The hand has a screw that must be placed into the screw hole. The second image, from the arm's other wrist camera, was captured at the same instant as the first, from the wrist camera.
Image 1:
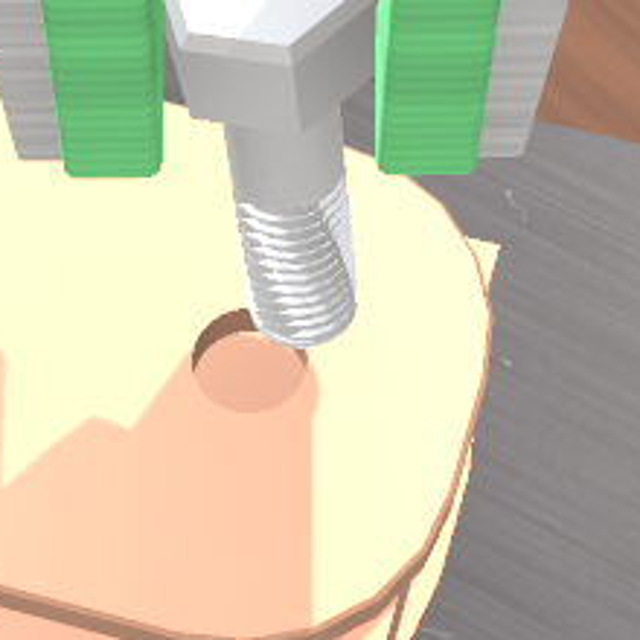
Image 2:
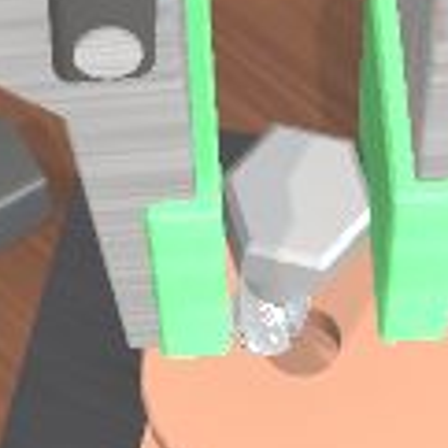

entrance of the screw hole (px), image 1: (249,360)
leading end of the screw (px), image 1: (304,307)
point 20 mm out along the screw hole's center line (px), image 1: (248,230)
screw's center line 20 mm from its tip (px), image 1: (281,118)
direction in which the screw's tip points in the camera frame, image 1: [0.15, 0.49, 0.86]
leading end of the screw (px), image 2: (265,321)
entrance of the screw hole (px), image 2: (302,341)
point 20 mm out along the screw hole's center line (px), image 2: (303,238)
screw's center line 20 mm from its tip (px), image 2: (284,249)
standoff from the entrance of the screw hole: 6.5 mm
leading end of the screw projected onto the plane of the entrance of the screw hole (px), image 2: (266,352)
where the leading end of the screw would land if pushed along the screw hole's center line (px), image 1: (302,347)

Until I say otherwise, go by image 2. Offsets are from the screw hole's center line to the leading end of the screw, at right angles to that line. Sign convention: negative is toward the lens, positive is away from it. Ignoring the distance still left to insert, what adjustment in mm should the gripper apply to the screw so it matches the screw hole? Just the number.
1.3

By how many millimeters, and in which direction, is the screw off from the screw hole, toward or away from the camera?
1.3 mm toward the camera

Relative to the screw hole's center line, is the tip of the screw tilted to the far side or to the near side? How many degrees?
11° to the far side

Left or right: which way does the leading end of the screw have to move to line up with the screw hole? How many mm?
3.9 mm right

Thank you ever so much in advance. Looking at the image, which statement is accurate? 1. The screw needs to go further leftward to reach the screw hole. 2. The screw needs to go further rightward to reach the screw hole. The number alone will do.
2
